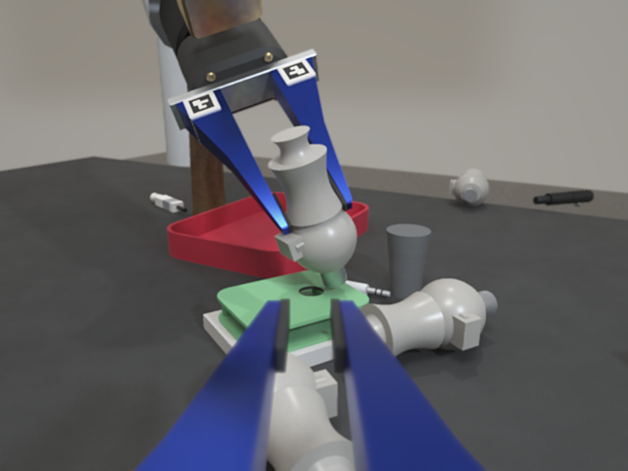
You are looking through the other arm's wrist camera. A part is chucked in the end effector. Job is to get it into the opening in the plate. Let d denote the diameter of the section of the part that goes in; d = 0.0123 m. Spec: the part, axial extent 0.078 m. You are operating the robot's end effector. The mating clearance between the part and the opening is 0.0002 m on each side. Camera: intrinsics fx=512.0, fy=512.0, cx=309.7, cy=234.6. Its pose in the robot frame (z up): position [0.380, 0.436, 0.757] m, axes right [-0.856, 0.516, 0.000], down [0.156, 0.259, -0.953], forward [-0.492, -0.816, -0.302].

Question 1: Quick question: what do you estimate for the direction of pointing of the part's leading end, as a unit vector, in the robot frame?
[-0.32, -0.01, -0.95]
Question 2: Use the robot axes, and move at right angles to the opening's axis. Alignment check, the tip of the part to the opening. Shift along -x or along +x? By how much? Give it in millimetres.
+x, 11 mm
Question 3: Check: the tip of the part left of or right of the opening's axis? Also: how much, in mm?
right, 12 mm
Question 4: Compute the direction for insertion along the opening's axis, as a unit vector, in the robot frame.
[0.00, 0.00, -1.00]
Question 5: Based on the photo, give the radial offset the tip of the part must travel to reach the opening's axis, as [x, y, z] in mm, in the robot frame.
[11.2, -4.6, 0.0]
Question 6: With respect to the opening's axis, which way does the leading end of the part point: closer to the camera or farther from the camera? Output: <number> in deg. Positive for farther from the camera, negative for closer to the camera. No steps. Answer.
11
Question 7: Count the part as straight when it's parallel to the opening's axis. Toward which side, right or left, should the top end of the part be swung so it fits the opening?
right
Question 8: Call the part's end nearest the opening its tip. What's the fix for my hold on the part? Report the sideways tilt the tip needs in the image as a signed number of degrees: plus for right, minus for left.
-15°
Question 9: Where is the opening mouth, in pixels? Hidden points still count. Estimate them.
[311, 291]
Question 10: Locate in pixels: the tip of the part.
[335, 281]
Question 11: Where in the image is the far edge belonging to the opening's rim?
[311, 286]
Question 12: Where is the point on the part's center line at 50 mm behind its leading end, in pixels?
[308, 192]
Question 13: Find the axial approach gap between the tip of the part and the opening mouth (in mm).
5 mm
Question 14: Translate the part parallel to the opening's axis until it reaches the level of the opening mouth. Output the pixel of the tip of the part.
[335, 289]
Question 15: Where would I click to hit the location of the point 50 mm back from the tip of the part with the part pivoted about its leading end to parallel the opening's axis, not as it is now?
[336, 182]
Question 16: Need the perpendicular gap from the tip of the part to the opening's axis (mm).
12 mm
